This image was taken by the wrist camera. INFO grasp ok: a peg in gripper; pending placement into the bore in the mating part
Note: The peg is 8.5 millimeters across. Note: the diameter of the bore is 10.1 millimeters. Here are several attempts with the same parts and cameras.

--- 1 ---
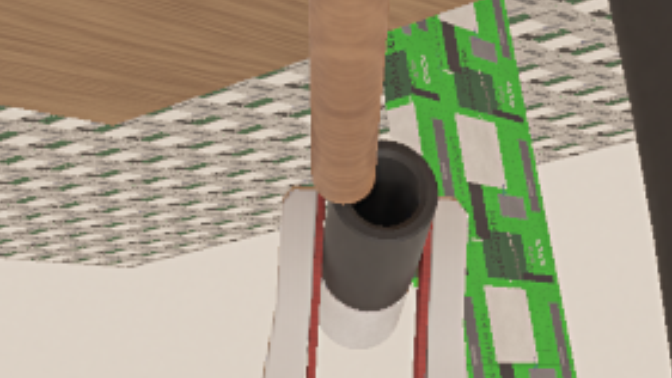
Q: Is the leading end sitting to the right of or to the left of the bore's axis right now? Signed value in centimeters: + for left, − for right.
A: 0.58
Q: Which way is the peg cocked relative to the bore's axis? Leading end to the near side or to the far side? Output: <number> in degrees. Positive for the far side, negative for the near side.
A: -0.4

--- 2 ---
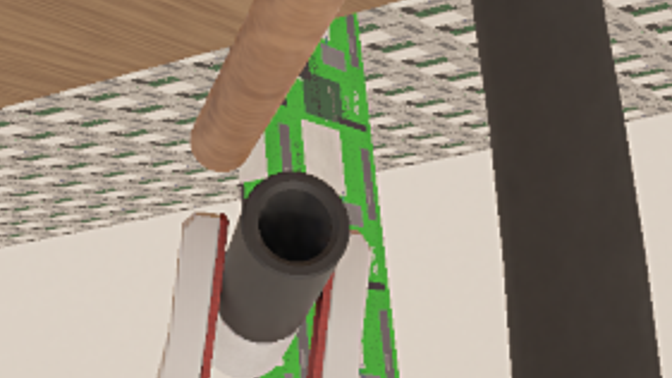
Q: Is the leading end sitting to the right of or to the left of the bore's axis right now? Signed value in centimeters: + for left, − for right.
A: 1.34
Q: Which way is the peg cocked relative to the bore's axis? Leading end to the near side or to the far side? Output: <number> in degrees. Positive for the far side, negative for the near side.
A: 1.1

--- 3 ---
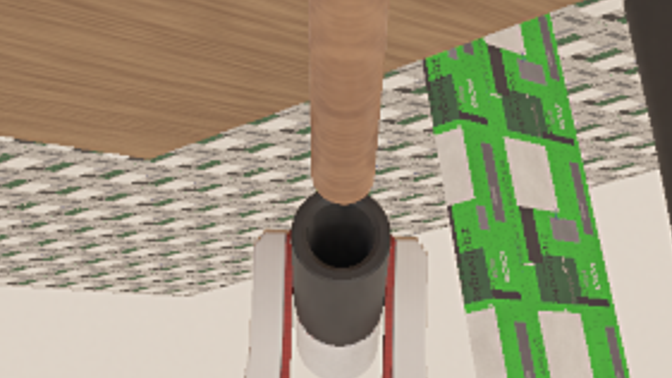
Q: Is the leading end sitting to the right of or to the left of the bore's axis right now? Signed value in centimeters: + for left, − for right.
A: 0.00
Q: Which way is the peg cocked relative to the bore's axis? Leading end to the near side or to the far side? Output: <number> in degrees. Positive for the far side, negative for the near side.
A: 0.0

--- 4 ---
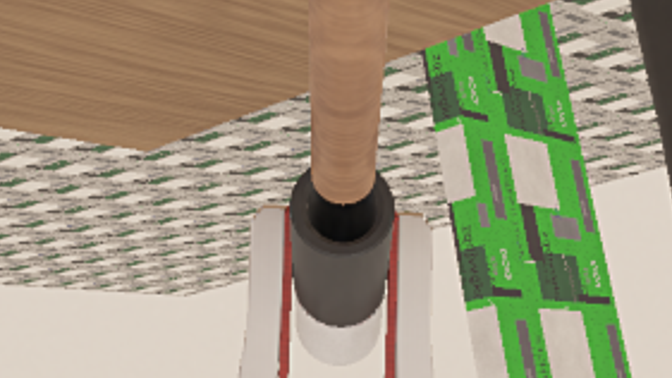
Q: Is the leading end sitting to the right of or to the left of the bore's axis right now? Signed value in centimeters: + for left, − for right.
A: 0.00
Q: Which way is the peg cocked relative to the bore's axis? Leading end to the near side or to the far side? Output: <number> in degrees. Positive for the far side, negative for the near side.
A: 0.0

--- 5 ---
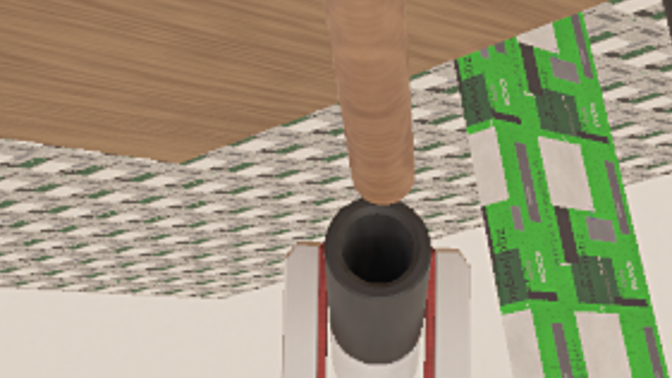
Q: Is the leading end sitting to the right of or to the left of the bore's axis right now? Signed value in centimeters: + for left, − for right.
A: -0.05

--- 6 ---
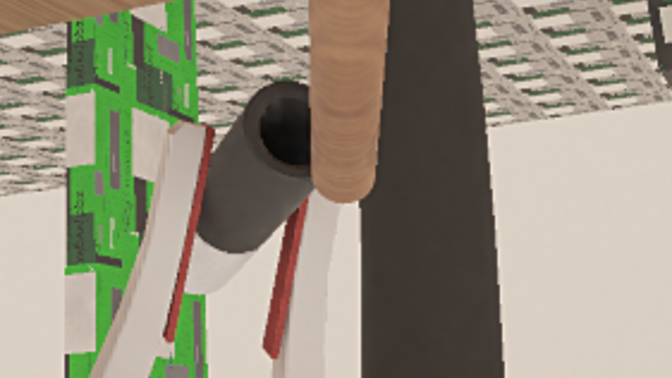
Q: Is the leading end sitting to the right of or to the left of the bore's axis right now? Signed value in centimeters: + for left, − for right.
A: -0.55
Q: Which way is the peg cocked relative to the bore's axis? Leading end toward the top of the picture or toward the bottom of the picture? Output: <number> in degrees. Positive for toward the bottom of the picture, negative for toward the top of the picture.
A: 1.4

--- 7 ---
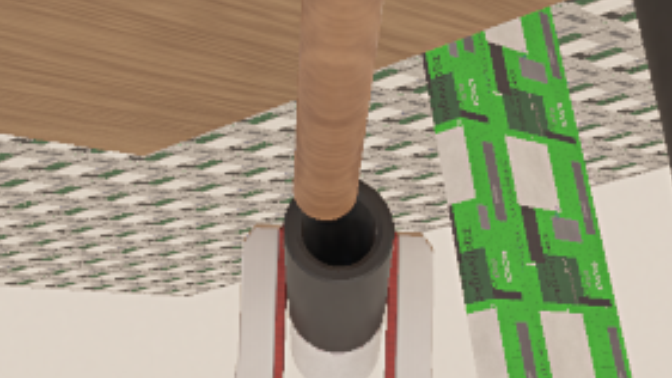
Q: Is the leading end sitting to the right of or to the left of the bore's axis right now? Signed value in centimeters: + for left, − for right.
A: 0.19
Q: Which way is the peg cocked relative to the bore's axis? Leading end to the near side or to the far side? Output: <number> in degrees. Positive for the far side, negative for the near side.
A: -2.4

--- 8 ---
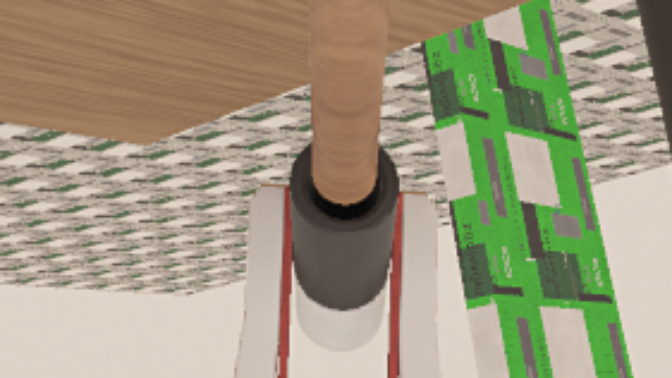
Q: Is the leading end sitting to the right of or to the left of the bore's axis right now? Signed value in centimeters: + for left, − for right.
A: 0.00
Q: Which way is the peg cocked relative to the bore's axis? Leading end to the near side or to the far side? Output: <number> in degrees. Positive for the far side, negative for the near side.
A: 0.0
